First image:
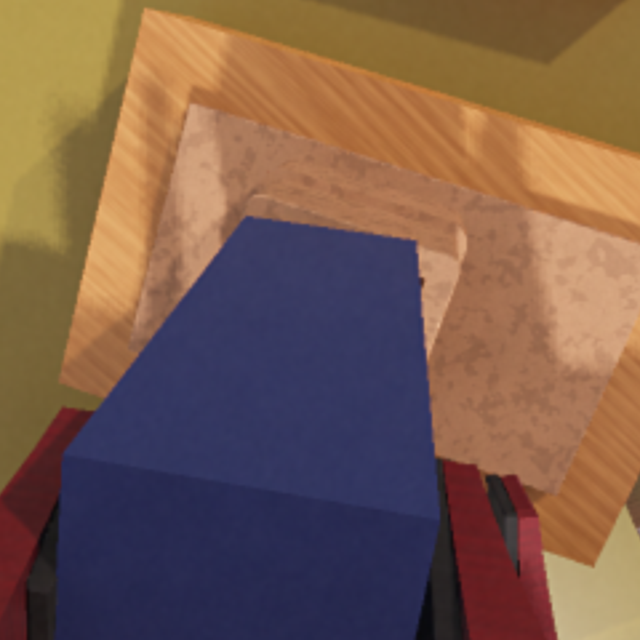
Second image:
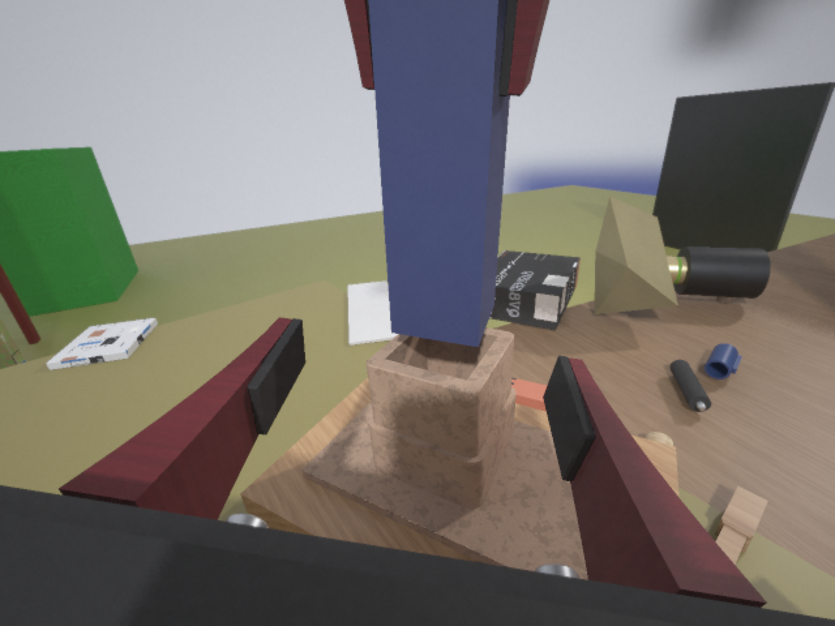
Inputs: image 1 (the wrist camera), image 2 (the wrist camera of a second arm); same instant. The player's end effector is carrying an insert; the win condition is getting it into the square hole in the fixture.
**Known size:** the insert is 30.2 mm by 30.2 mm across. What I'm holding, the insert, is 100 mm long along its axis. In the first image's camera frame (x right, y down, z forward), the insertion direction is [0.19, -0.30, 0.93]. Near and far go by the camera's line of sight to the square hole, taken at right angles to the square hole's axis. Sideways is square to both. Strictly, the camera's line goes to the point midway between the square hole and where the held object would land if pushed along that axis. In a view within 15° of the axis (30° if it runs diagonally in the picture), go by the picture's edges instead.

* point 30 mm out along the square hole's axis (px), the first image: (301, 376)
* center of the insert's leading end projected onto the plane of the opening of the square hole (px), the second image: (446, 339)
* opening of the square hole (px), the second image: (443, 347)
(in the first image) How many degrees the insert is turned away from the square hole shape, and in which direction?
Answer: 9° counterclockwise
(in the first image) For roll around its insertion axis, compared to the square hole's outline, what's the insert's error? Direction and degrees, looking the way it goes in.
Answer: Counterclockwise 9°
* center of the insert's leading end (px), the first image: (318, 309)
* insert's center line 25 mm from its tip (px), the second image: (446, 253)
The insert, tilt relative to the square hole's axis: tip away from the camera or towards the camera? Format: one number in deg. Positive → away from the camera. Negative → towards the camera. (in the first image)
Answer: -1
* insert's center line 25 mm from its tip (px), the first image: (305, 355)
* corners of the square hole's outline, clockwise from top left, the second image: (384, 359), (425, 322), (497, 336), (466, 380)
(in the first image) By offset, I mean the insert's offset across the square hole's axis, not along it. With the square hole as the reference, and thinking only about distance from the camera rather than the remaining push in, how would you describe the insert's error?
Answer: Closer to the camera than the target
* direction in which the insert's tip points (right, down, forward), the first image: [0.15, -0.35, 0.93]
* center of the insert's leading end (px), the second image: (445, 318)
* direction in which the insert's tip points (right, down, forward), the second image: [0.03, 0.88, 0.47]
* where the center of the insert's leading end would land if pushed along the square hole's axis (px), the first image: (323, 298)
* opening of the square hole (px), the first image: (321, 328)
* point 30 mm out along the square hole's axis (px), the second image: (440, 268)
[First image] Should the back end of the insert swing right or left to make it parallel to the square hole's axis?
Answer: left
